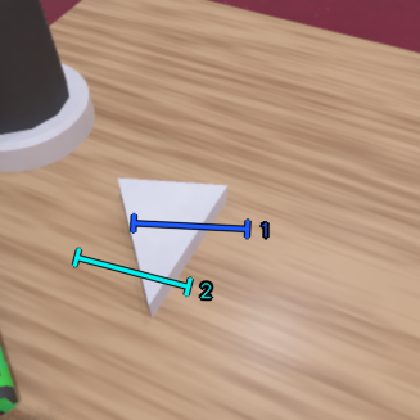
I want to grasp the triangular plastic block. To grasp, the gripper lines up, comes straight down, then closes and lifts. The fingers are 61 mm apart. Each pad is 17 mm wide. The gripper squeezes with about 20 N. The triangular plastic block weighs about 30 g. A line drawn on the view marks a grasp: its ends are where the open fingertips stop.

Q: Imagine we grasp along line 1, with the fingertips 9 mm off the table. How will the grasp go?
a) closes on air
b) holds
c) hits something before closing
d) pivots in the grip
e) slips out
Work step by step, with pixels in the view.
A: Open fingertips: [133, 223] and [247, 229]
Way in: a finger hits the triangular plastic block at [130, 204].
Answer: c
